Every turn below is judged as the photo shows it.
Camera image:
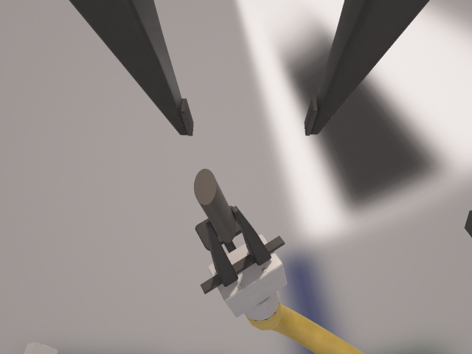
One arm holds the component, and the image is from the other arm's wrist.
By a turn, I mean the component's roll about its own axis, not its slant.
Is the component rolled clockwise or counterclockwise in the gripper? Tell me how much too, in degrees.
Clockwise, 19°
